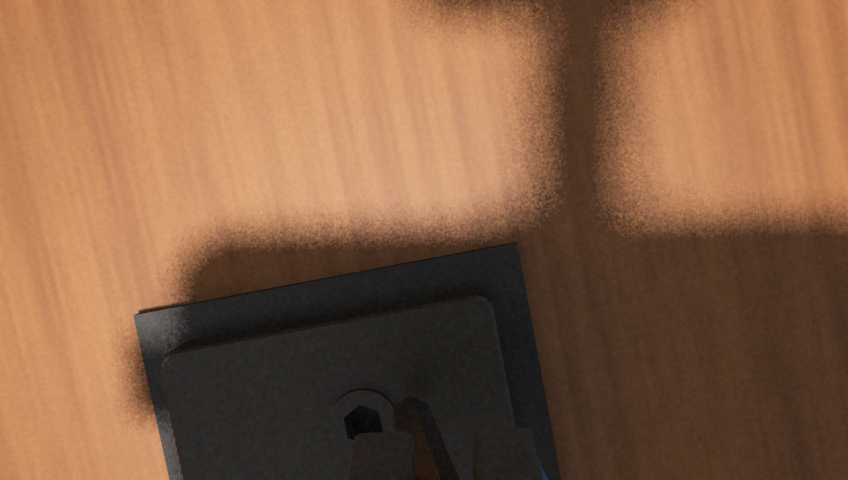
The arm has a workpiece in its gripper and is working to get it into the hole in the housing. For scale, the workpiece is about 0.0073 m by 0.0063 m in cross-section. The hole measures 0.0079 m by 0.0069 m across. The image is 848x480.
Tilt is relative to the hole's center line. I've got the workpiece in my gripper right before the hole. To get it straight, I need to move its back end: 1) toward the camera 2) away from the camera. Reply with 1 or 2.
1

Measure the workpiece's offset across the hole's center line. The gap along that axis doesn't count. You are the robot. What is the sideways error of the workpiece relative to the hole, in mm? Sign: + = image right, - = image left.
+7.7 mm

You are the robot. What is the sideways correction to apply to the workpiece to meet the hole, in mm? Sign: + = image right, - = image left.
-7.7 mm

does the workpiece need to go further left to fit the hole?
yes

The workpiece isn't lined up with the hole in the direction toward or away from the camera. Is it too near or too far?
Too near

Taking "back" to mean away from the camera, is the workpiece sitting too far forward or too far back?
too far forward

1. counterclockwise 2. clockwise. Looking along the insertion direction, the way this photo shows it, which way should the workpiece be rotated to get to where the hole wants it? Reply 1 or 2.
1

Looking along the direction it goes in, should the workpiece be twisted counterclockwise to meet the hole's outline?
Yes.

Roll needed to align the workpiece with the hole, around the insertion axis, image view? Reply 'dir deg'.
ccw 9

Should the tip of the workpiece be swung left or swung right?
It should be swung right.

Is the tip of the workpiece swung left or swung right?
It's swung left.

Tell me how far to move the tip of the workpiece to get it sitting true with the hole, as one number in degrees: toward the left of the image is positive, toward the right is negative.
-12°
